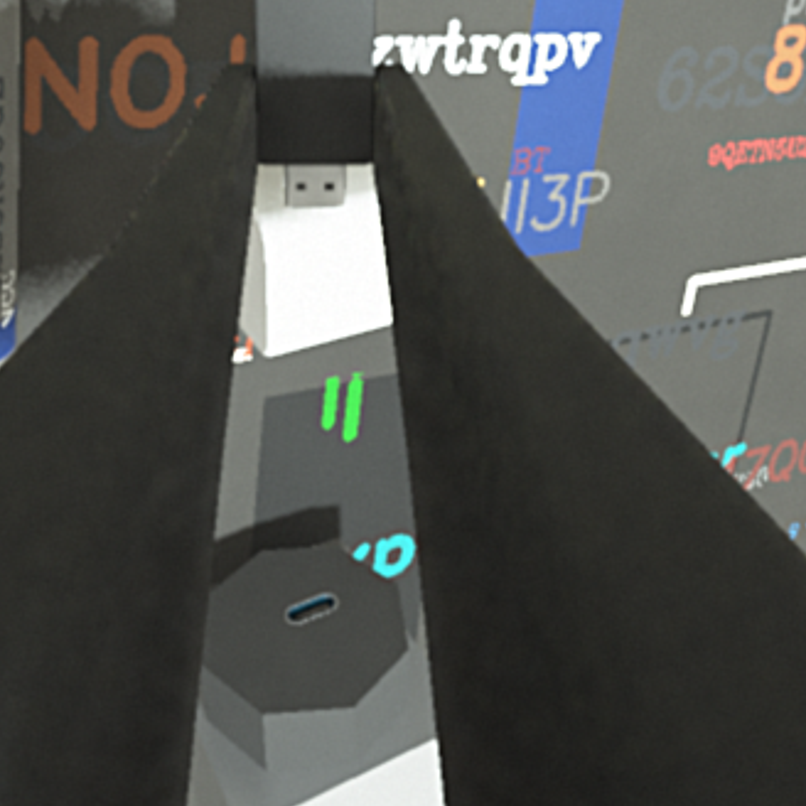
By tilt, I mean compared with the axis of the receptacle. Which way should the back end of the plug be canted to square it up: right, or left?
It should be canted left.
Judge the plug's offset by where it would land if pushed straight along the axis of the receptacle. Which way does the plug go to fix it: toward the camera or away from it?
Away from the camera, 14 mm.
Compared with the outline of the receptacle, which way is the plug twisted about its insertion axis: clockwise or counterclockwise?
It's twisted clockwise.
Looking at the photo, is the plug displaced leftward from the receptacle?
No
